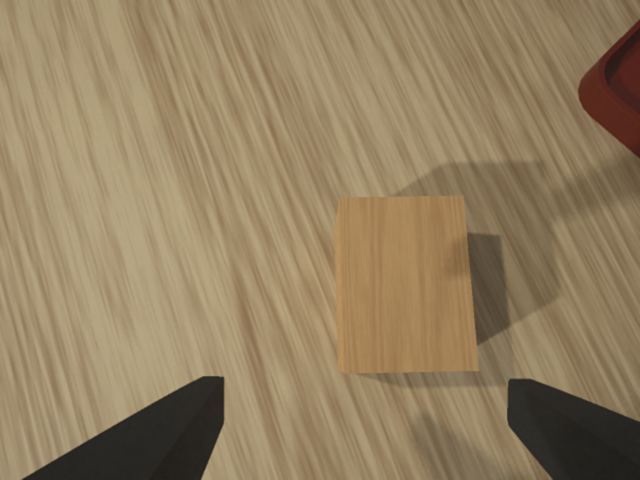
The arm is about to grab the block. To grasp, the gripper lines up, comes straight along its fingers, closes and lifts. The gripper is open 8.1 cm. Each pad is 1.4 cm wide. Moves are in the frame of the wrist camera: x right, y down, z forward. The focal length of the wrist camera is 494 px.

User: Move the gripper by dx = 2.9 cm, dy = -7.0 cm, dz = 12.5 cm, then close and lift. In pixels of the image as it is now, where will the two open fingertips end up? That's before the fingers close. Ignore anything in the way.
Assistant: (323, 194) and (473, 196)

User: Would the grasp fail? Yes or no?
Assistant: No

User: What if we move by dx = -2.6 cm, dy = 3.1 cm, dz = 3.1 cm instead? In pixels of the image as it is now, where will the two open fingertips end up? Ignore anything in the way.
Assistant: (167, 458) and (400, 460)

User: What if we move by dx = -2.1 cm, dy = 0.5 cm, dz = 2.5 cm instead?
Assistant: (175, 389) and (416, 391)

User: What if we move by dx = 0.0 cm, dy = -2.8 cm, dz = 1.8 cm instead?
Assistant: (235, 295) and (486, 297)

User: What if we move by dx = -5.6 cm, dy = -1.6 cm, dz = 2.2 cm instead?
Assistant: (66, 328) and (312, 330)

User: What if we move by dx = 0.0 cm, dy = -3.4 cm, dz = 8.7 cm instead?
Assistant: (262, 264) and (437, 266)
